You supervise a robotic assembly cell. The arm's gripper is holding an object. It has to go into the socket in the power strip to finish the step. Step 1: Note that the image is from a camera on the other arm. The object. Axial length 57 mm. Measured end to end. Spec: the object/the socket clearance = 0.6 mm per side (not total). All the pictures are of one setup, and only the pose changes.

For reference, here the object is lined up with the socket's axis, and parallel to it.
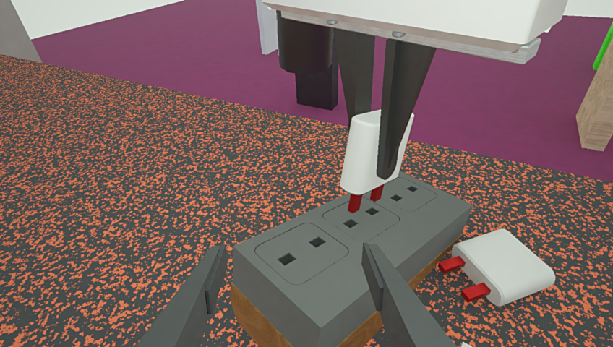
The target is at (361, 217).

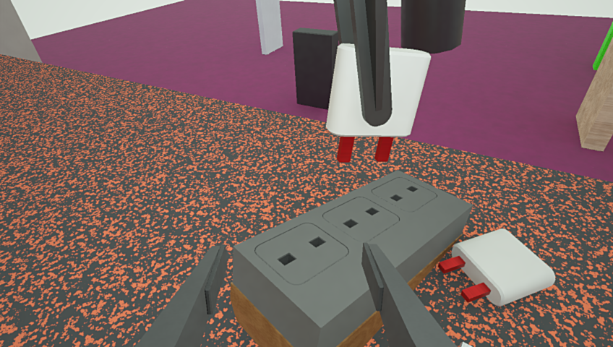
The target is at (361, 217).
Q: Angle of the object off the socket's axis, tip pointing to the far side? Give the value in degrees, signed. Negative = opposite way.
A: 0
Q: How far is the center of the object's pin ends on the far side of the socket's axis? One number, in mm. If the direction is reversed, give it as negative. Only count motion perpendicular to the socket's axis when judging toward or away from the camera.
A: -11.6
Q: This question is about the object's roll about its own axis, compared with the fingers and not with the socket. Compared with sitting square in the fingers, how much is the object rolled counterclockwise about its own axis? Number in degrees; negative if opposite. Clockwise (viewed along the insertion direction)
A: 0
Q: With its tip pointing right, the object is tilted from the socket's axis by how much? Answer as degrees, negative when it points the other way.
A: 0
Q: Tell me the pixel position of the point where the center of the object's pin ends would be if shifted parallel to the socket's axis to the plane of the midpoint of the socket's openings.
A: (348, 225)

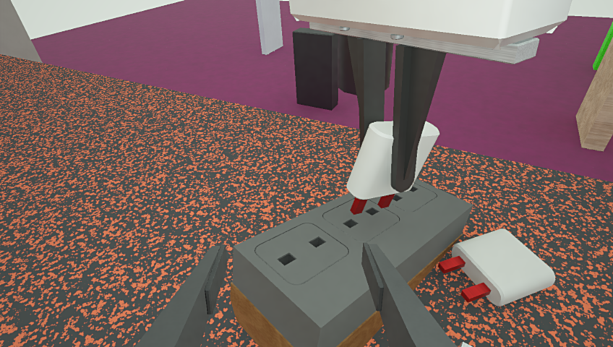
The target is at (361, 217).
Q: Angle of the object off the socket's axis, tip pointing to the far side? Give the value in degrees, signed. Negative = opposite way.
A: 5
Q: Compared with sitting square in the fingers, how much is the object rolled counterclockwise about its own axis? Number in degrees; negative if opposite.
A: 0
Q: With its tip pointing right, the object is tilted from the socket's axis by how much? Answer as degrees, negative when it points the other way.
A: -9
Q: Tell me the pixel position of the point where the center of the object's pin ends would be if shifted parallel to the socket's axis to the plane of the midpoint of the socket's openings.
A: (367, 217)

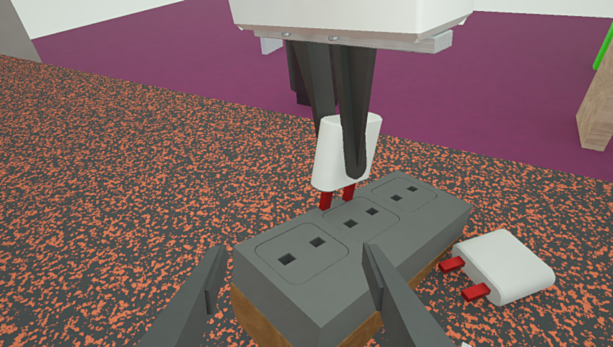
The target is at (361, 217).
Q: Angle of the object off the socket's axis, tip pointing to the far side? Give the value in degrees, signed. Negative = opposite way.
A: -3
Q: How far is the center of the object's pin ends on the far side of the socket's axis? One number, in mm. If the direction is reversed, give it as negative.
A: 5.0
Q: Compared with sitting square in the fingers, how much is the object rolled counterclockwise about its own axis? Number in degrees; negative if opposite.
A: 5
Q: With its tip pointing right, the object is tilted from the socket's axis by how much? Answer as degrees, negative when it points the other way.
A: -1
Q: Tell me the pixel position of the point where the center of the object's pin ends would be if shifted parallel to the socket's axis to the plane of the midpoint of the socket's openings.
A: (335, 207)

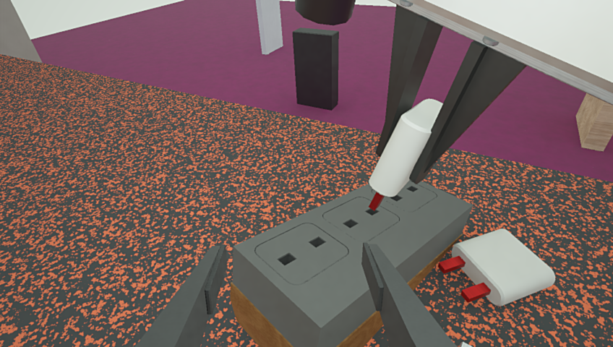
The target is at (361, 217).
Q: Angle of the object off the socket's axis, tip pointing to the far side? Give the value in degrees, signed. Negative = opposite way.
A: 7
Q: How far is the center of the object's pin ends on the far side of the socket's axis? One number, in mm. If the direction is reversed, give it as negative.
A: -4.5
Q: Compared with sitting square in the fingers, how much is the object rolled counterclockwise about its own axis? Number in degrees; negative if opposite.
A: 12
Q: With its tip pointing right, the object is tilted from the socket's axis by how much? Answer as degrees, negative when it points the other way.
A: -12
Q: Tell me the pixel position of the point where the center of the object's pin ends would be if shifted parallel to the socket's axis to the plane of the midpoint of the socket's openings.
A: (374, 224)

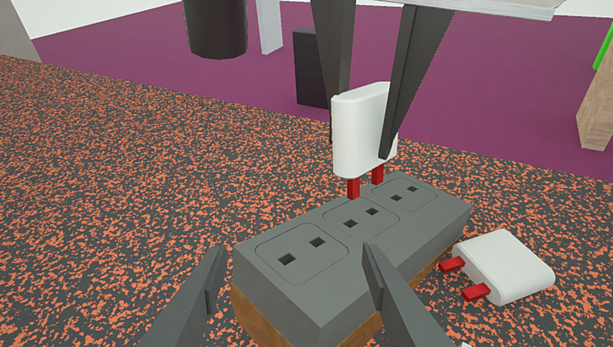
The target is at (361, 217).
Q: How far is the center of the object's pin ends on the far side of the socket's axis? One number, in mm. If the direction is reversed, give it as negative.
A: -6.6
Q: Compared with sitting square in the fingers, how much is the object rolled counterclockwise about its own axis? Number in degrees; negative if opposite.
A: -19
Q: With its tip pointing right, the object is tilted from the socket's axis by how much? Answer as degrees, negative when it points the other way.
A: 10
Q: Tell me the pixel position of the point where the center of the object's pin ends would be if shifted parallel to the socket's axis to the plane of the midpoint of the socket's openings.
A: (358, 222)

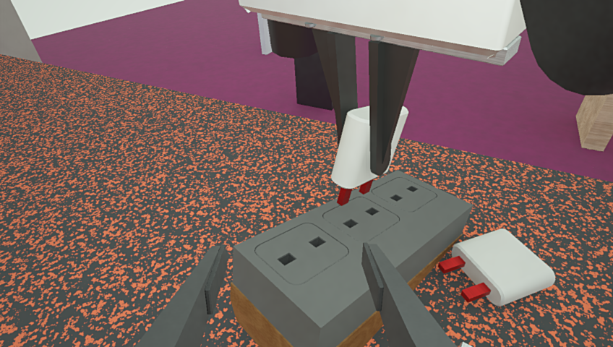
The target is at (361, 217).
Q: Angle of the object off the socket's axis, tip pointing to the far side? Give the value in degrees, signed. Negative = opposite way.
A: 3
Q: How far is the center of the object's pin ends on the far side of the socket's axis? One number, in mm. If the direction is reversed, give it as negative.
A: 2.4
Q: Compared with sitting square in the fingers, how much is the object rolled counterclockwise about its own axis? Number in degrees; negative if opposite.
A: 0
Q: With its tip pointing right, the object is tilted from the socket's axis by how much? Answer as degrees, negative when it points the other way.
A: -5
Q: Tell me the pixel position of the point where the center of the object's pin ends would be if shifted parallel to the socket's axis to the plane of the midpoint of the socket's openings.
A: (350, 212)

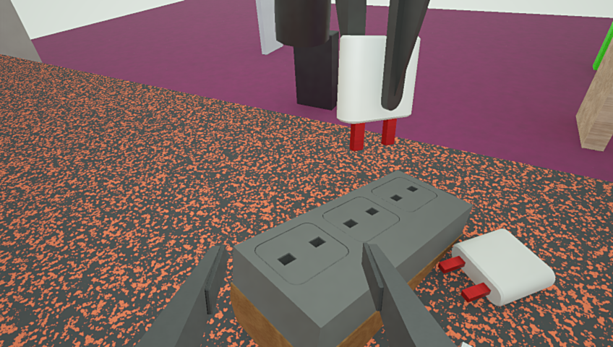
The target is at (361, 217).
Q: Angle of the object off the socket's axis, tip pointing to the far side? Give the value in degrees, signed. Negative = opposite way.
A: -4
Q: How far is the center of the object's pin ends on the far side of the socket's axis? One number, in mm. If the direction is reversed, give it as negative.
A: -0.8
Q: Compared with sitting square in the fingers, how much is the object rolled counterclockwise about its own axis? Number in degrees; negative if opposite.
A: -15
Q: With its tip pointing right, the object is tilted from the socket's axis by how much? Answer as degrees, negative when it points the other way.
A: 7
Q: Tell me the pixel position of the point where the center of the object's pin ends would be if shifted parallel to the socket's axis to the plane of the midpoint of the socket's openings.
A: (357, 216)
